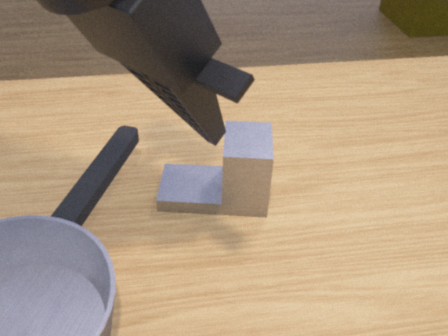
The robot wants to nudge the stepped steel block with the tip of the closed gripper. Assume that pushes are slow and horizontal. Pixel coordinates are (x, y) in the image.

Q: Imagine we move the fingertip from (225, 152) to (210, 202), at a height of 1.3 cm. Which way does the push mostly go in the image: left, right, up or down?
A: down

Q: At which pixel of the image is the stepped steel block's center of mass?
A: (233, 173)

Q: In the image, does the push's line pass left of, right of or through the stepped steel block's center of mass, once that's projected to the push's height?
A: Left of it

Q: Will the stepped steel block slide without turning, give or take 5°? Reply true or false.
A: false
